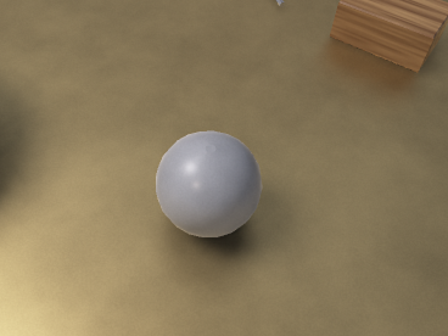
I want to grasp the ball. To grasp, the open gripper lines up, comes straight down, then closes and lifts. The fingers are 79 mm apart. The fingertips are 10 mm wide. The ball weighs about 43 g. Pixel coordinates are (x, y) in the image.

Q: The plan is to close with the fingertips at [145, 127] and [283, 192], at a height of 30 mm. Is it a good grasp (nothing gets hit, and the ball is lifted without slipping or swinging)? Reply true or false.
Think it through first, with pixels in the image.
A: Way in: clear.
The fingers overlap it by 21 mm from their tips.
Width at the pads: 47 mm
Once gripped, the pads press on it about 20° from head-on.
Weight: about 43 g
Center of mass: [208, 184], 11 mm horizontally from the middle of where it's gripped
The pads can hold that.
Answer: true
